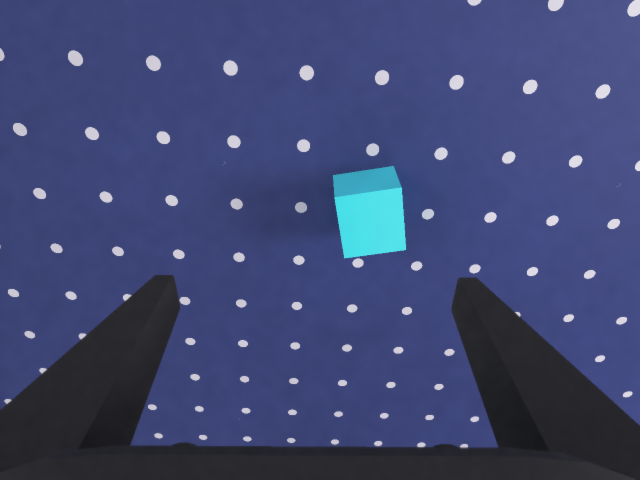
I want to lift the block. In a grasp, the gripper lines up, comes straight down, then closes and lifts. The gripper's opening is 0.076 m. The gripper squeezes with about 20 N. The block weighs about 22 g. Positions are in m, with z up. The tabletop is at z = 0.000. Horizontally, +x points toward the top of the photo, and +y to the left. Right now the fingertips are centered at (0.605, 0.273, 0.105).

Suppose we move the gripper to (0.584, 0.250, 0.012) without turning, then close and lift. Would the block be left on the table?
No
